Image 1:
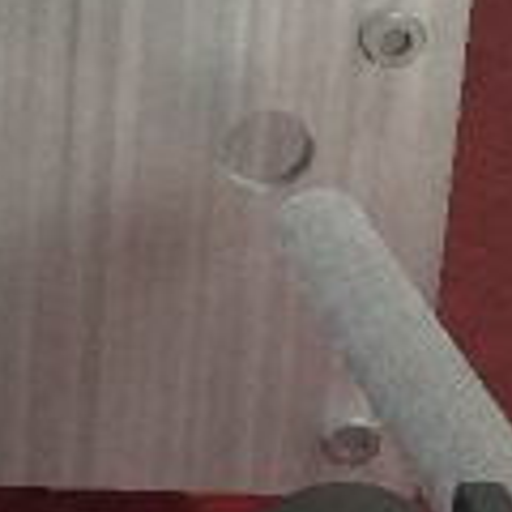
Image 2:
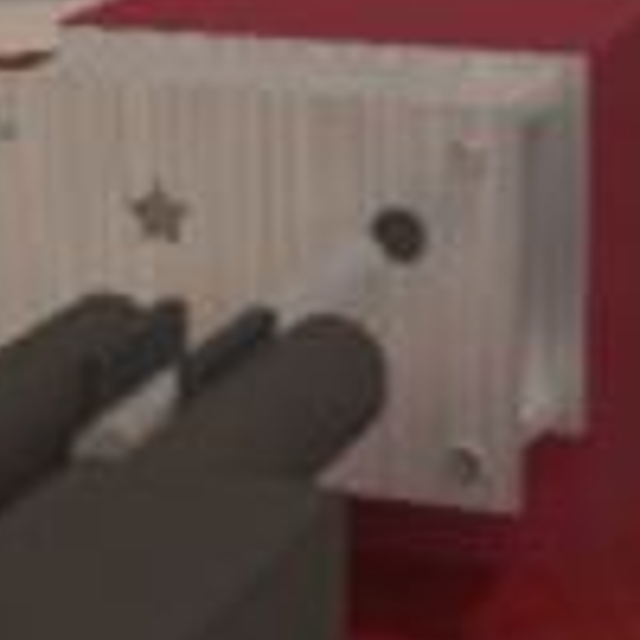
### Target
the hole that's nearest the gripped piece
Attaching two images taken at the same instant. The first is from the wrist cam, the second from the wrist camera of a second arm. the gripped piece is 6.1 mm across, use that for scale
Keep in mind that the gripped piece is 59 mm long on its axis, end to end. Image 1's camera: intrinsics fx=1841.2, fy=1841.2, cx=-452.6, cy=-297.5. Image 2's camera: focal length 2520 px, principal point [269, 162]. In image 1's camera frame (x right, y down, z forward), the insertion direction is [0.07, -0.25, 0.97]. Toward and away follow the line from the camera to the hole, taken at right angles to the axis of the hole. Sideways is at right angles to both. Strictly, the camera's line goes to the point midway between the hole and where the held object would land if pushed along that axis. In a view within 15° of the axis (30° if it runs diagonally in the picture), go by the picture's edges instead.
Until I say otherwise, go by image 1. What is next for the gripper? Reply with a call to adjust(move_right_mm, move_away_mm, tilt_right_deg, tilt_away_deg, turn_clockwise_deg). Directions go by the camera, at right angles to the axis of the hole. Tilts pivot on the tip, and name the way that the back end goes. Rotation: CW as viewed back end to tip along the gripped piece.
adjust(0.0, 0.1, 0, 0, 0)
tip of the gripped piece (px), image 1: [318, 227]
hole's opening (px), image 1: [267, 150]
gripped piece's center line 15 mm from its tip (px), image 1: [400, 356]
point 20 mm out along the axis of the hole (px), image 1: [364, 300]
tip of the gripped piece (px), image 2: [359, 264]
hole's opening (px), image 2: [396, 237]
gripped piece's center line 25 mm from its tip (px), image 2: [266, 336]
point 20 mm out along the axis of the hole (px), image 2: [328, 289]
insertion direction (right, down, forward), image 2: [0.38, -0.23, 0.90]
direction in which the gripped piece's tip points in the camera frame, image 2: [0.38, -0.23, 0.90]
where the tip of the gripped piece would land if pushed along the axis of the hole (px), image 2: [396, 236]
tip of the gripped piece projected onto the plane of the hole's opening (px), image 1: [267, 149]
